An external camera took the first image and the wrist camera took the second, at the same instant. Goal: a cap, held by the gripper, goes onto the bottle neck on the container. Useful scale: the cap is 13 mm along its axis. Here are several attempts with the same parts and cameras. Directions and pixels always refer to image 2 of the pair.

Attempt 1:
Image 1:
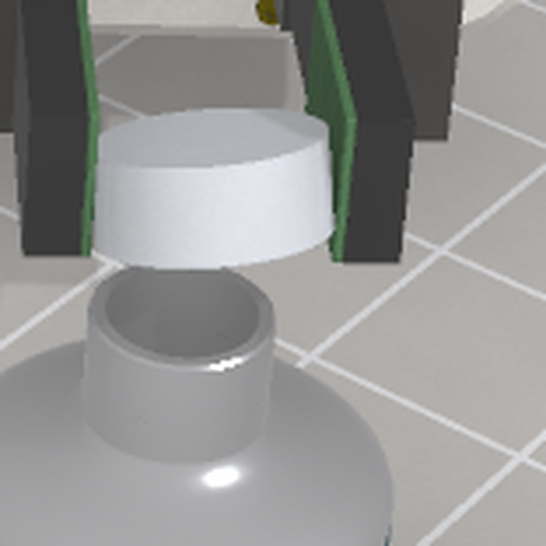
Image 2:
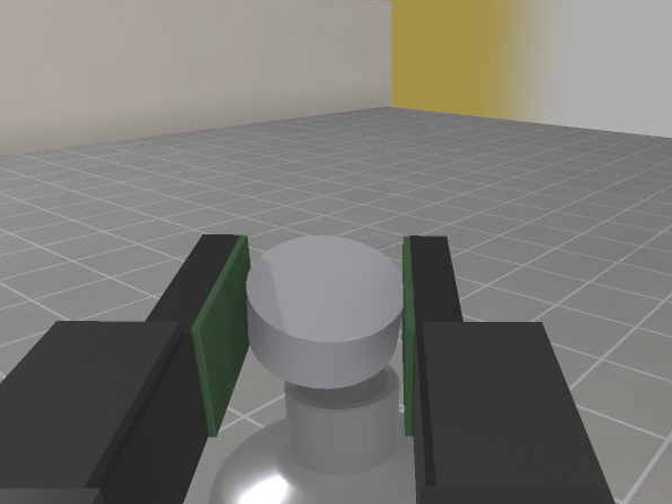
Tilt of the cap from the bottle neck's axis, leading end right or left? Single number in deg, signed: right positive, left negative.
-5

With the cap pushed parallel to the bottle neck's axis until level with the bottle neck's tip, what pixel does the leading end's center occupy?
(326, 380)

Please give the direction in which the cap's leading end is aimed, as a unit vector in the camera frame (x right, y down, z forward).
[-0.14, 0.73, 0.67]

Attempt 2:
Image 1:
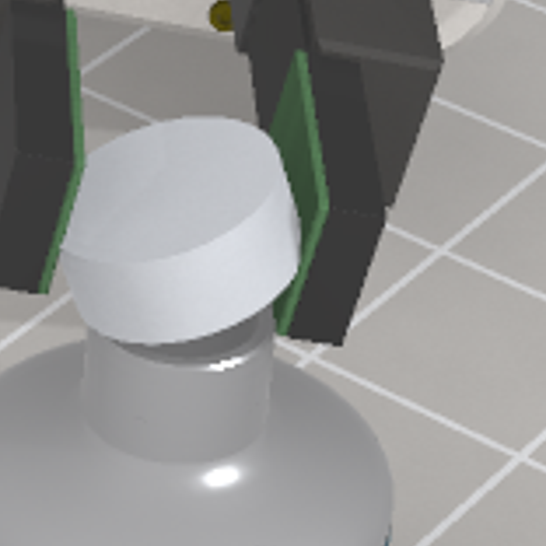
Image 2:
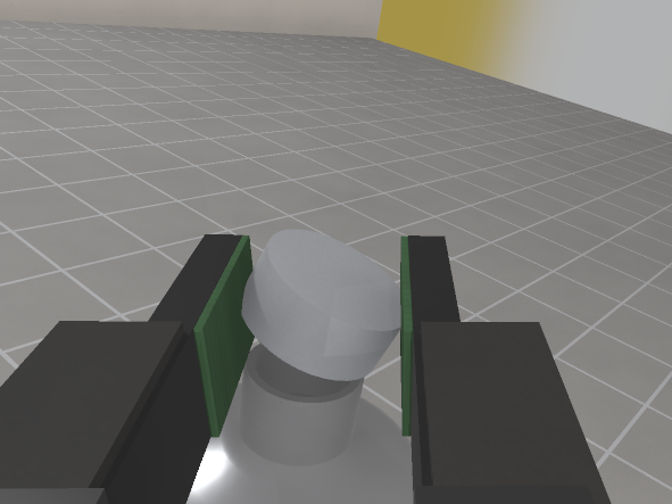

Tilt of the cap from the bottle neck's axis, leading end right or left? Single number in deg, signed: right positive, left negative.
-19

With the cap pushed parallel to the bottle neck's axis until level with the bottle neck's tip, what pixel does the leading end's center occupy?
(305, 360)

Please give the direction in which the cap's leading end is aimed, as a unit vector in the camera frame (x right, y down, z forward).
[-0.51, 0.76, 0.41]

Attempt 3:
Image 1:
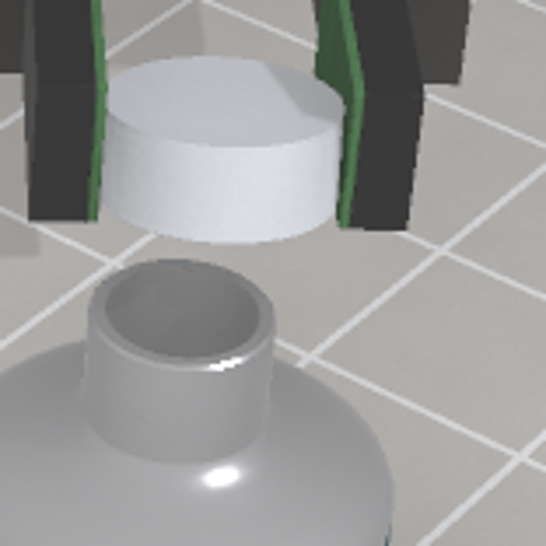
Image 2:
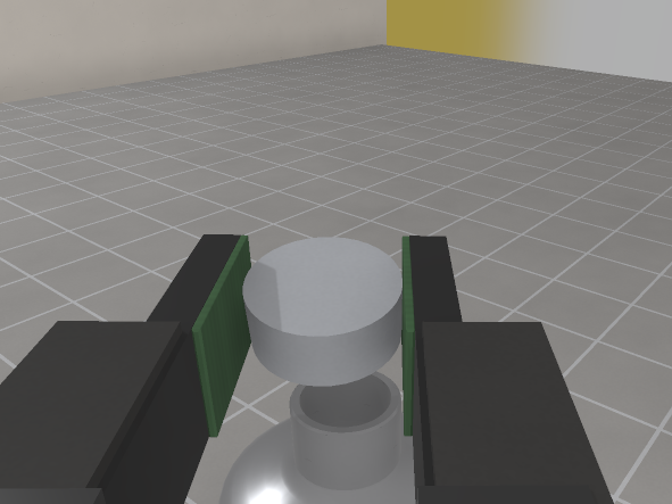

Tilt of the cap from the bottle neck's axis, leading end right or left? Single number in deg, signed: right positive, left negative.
1

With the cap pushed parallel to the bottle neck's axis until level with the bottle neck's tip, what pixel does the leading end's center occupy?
(331, 400)

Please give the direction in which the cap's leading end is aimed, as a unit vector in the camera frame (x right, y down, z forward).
[-0.03, 0.77, 0.64]

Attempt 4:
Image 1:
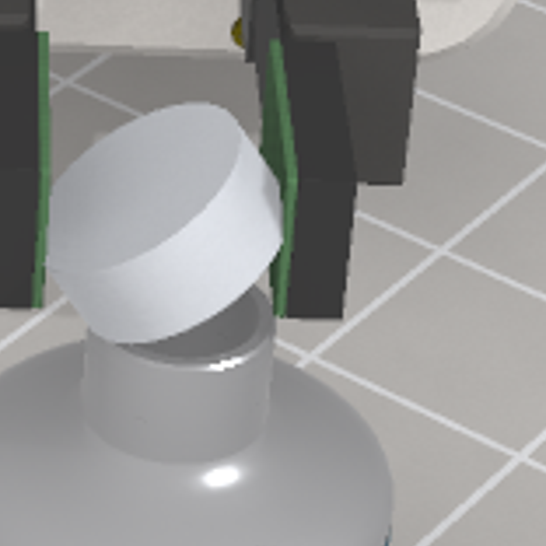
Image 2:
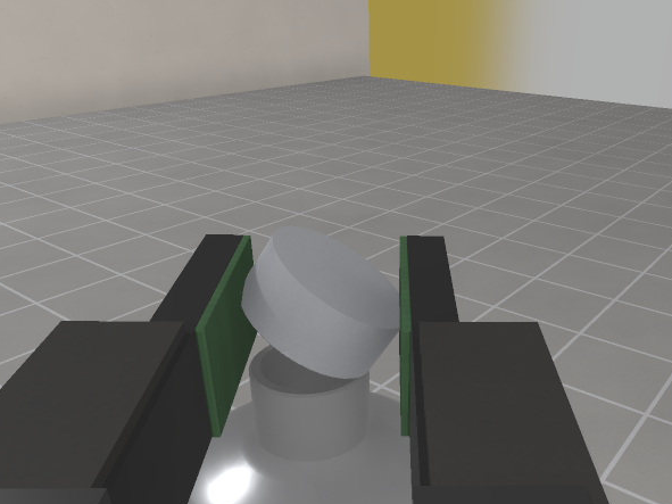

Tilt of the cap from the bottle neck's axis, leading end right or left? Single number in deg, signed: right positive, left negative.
-33

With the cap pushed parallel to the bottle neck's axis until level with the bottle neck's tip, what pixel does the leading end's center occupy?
(310, 361)

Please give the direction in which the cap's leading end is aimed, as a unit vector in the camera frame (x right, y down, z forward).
[-0.57, 0.75, 0.33]

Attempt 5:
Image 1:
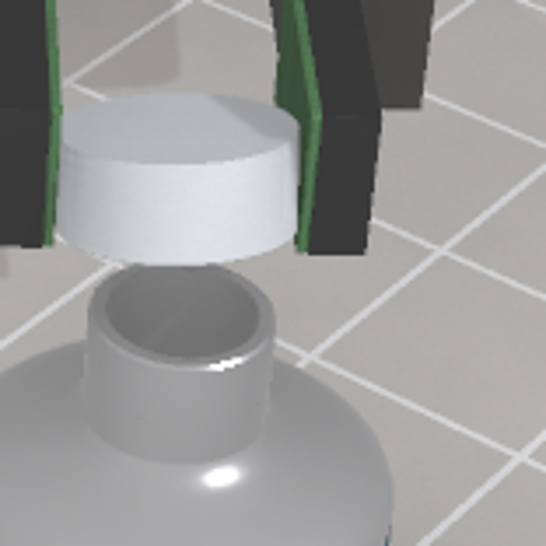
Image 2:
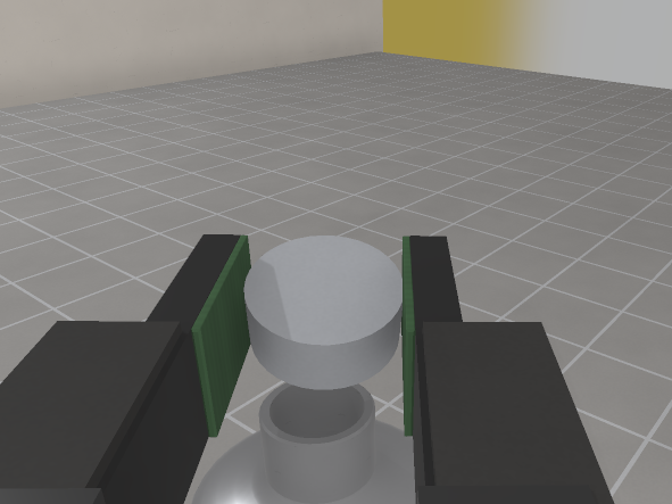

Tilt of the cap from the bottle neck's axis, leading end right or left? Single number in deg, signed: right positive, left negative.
-1

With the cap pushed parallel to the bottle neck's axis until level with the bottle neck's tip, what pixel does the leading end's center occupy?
(329, 394)

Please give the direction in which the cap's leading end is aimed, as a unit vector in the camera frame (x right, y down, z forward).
[-0.08, 0.72, 0.69]
